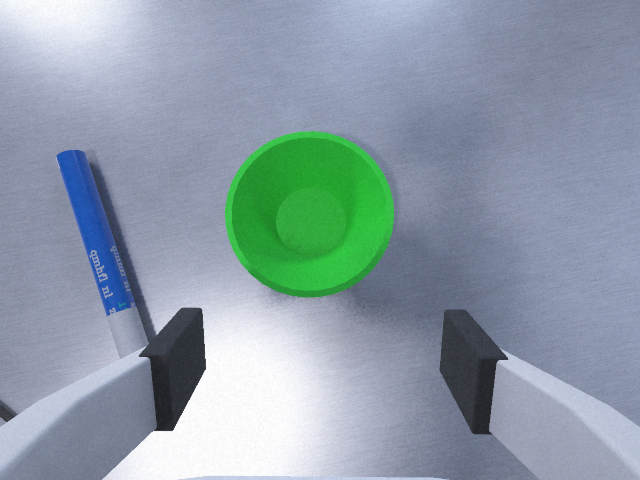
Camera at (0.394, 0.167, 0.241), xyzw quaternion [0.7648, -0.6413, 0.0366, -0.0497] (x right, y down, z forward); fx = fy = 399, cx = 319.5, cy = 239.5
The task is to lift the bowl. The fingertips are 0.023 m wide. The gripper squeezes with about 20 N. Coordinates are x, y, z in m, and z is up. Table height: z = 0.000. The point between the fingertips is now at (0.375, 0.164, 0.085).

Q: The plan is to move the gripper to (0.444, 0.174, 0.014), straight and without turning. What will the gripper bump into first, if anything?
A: The bowl

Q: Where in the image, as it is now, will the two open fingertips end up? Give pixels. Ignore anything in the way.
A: (248, 201) and (404, 202)

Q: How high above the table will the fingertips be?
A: 0.014 m

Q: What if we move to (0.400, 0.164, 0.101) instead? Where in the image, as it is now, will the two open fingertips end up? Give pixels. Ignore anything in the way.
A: (206, 273) and (464, 275)

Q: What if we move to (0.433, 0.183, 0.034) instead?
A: (221, 211) and (392, 211)
